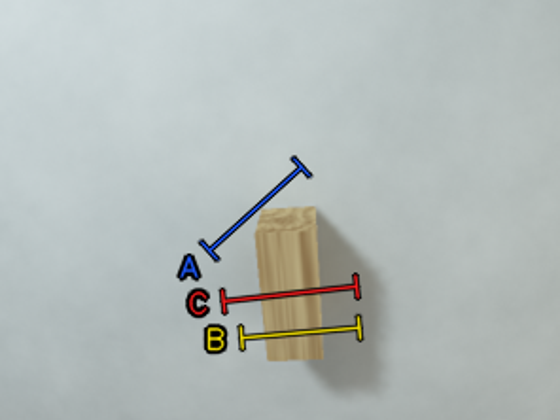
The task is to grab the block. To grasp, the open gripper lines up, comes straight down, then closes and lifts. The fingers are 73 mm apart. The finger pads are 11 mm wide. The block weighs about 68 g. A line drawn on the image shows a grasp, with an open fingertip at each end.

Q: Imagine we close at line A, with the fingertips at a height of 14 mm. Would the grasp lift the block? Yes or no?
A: No
